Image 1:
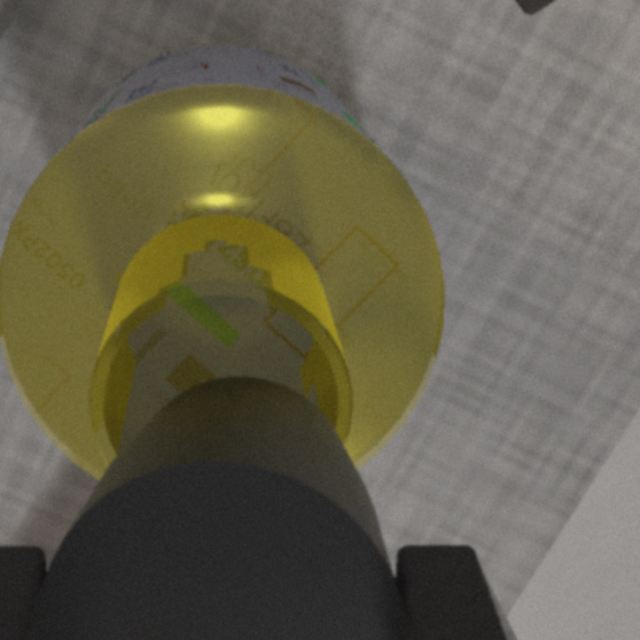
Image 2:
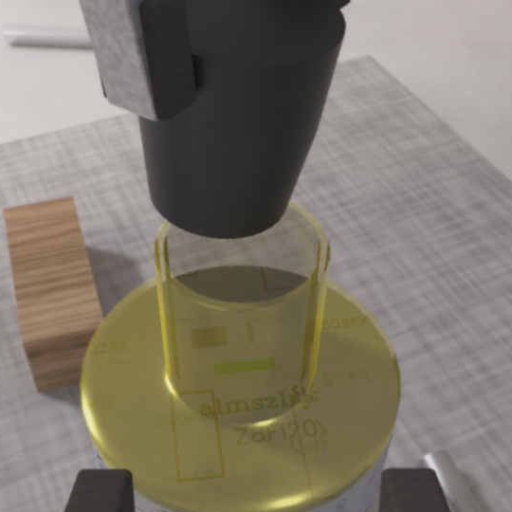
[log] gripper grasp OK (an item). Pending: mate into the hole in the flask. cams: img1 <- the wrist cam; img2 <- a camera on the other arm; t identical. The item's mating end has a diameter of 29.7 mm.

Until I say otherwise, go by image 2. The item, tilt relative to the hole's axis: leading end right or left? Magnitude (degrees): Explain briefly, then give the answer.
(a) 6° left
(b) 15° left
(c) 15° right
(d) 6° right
Leading end at (219, 191)
30 mm back along its center line: (237, 36)
If it were straight, that would be at (215, 36)
The difference has a component of 21.5 px right
At about 6.64 px/mm, that's 21.5 / 6.64 = 3.2 mm
Its tail end leans asin(3.2 / 30) = 6° that way, so its leading end points left
So: a
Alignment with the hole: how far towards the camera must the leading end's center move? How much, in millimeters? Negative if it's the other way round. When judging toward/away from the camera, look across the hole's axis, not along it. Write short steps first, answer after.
Image 2: leading end at (219, 191), hole at (242, 244)
Image 1: leading end at (241, 478), hole at (220, 407)
Let g be the gap along the axis, d the offset away from image 2's camera, and s the offset to the right in image 2
s ≈ -4.2 mm
In image 2 it looks 9.4 mm out along the axis: 0.73 g + 0.69 d + 0.01 s = 9.4
In image 1 it looks 2.4 mm across the axis (right is positive): -0.77 d - 0.64 s = 2.4
Solving: g = 12.6 mm, d = 0.4 mm
So: 0.4
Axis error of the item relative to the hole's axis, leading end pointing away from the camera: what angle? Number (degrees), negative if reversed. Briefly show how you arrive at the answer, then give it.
If it were straight, the item would be seen about 51° from end-on
It's seen about 51° from end-on
Its tail end leans 51 - 51 = 0°
So: 0
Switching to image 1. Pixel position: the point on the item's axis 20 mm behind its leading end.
(230, 558)
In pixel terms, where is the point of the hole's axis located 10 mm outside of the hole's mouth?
(220, 441)
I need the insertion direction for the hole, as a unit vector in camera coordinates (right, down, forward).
[0.01, -0.28, 0.96]
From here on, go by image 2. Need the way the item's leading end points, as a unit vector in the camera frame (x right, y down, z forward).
[-0.12, 0.70, 0.70]
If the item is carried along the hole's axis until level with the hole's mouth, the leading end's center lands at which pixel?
(220, 243)
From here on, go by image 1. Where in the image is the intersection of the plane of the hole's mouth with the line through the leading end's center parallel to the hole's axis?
(239, 433)
